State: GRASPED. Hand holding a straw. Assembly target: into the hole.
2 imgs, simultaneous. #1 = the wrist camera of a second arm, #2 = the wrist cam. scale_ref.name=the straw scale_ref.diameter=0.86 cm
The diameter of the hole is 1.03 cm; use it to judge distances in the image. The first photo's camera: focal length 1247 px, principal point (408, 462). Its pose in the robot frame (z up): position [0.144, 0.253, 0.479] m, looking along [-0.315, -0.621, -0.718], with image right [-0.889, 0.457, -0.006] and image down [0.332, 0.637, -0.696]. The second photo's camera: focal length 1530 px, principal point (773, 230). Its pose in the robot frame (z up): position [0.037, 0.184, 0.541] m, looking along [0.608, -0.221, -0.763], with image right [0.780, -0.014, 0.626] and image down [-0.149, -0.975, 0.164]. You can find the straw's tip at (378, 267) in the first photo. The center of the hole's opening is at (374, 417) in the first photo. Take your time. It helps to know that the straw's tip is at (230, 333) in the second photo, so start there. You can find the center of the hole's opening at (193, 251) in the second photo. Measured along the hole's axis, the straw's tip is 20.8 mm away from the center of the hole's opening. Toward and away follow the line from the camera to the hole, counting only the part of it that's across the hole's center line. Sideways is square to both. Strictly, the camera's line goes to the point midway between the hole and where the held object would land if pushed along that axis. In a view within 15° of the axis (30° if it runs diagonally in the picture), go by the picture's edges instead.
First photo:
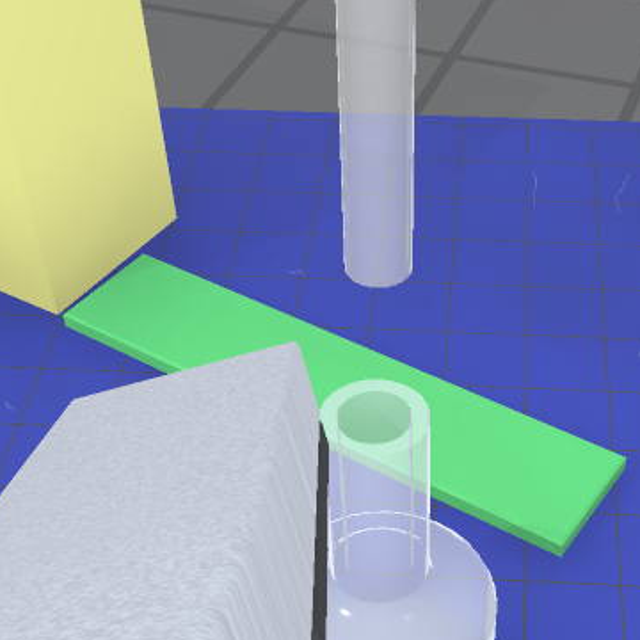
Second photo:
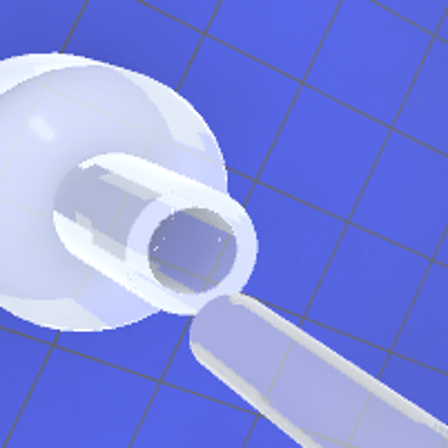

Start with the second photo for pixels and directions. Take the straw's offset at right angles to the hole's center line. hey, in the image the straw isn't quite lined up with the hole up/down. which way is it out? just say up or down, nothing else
down
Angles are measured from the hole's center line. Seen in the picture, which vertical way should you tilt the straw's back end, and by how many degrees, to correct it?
Up, 2.0°
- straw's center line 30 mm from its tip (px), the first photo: (375, 41)
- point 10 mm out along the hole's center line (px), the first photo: (372, 361)
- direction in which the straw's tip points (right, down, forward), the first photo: [-0.01, 0.72, 0.70]
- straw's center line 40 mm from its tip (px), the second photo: (384, 445)
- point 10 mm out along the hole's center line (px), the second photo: (223, 266)
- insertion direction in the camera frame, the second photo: [-0.63, -0.16, 0.76]
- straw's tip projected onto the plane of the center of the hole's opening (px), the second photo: (167, 294)
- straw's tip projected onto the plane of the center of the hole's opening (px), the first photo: (382, 388)
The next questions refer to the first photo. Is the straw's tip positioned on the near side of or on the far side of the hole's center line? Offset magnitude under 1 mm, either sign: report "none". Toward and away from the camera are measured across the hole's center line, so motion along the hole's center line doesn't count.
far side
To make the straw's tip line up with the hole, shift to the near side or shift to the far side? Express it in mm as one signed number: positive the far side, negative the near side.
-5.6
